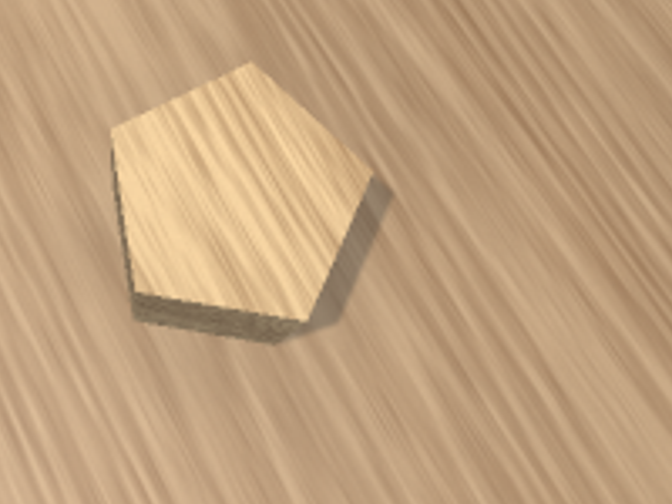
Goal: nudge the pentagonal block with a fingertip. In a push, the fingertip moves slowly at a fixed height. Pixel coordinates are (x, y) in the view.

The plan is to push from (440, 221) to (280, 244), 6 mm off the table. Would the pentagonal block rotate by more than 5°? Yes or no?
No
